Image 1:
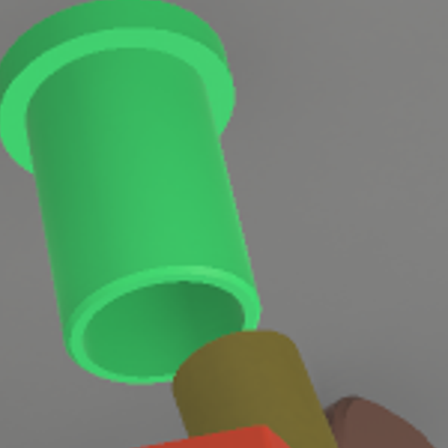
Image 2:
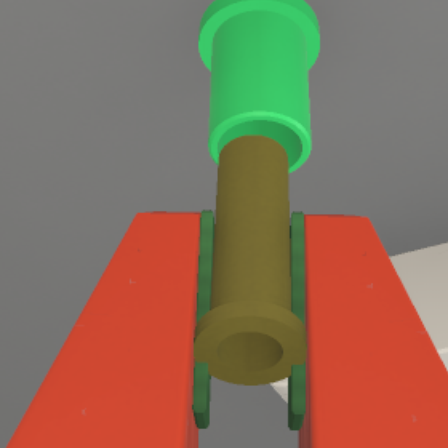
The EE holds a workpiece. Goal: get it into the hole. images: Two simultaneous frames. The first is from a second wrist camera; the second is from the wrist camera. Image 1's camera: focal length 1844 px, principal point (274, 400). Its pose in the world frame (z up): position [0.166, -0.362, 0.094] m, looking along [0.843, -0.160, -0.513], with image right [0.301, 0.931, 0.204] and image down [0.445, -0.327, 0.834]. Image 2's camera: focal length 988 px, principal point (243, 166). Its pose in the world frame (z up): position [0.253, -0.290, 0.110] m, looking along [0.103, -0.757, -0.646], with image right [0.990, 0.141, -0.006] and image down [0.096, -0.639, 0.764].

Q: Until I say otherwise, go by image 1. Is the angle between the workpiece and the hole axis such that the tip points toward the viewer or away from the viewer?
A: Away

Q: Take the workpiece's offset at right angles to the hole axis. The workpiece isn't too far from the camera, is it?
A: No, it isn't.

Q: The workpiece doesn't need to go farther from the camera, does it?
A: Yes, it does.

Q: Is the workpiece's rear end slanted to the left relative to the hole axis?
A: No

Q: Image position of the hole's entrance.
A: (164, 330)

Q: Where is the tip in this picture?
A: (235, 373)

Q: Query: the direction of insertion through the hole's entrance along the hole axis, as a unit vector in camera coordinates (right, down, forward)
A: [-0.20, -0.83, 0.51]

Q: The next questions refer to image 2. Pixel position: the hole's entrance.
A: (259, 149)

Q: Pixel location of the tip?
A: (253, 161)

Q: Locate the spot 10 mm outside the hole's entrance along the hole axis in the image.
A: (260, 208)

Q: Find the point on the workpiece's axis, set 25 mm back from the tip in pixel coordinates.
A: (250, 318)

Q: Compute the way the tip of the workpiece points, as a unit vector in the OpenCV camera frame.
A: [0.02, -0.68, 0.73]

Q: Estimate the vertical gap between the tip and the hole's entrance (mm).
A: 6 mm

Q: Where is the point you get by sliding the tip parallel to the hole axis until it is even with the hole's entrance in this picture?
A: (253, 124)

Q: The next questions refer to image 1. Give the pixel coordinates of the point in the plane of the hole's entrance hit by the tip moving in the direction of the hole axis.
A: (218, 297)
